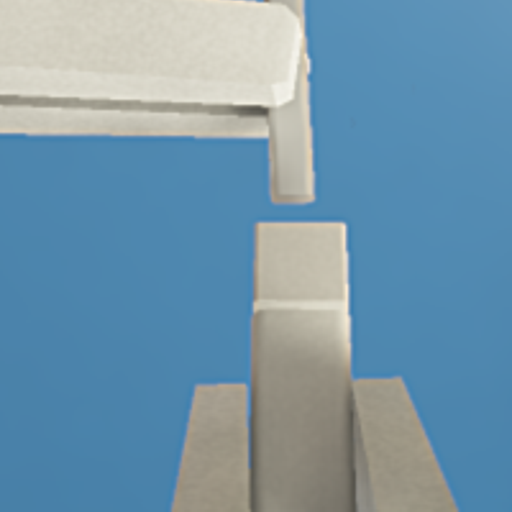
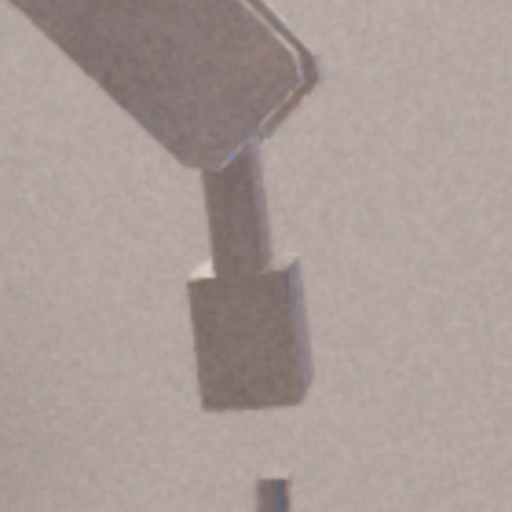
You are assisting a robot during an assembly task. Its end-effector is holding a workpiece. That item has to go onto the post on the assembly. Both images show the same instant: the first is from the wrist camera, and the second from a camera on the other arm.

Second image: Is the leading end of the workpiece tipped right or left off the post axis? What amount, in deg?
Right, 8 deg
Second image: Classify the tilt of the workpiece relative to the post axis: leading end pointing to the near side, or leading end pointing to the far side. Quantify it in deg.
Far side, 1 deg
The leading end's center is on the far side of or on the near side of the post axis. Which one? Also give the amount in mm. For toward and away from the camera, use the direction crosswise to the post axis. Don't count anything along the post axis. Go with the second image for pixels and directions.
Far side, 0.6 mm
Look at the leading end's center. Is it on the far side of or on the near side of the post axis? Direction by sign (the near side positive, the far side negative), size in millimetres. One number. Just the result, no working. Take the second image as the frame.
-0.6
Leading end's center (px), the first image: (299, 238)
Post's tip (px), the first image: (292, 199)
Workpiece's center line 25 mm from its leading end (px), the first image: (302, 466)
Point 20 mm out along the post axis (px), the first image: (301, 378)
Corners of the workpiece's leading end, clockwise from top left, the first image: (254, 220), (345, 220), (342, 256), (254, 256)
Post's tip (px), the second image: (273, 473)
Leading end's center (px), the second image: (260, 396)
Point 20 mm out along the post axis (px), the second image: (279, 190)
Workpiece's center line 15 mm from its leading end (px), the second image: (234, 188)
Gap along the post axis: 5.2 mm
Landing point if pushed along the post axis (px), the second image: (258, 470)
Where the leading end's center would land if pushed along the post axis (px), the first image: (297, 194)
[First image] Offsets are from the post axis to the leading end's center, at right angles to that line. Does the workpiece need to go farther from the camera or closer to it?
Farther from the camera, by 1.1 mm.
